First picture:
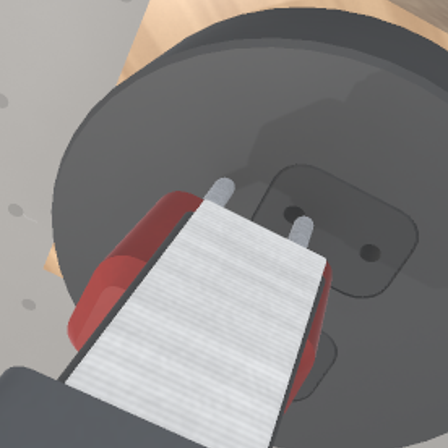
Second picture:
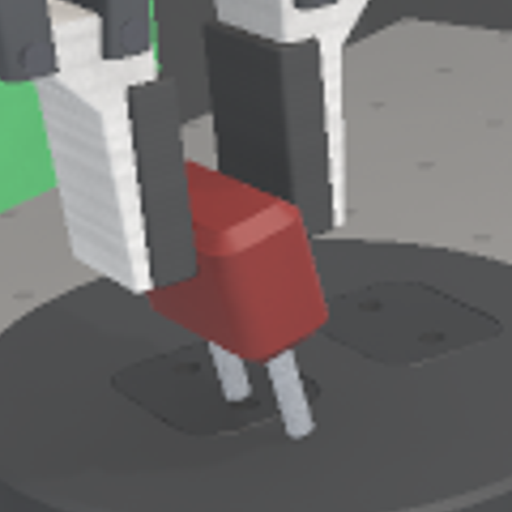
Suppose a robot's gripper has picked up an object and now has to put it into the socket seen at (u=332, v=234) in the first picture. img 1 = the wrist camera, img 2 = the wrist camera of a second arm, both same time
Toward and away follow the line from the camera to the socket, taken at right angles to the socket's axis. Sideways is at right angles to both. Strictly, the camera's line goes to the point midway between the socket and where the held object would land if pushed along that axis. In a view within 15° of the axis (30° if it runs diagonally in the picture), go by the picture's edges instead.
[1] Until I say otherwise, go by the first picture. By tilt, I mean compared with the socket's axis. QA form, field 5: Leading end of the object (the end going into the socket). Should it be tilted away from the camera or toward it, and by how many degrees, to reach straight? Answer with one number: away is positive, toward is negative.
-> -12°
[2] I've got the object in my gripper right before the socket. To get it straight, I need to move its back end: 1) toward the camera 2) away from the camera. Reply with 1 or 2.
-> 2
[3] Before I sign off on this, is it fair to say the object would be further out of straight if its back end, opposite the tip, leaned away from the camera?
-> No
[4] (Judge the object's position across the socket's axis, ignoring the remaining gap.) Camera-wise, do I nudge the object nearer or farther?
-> farther
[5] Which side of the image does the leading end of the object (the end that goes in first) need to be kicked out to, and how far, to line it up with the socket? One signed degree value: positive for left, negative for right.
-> -2°
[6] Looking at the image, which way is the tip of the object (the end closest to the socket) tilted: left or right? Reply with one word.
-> left
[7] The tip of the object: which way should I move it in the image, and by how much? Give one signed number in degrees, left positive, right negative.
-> -2°
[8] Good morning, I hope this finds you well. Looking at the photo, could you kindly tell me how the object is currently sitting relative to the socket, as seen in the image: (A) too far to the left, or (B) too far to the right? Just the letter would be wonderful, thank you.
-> A
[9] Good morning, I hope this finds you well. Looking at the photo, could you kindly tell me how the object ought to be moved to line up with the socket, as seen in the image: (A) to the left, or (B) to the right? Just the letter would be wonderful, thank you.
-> B
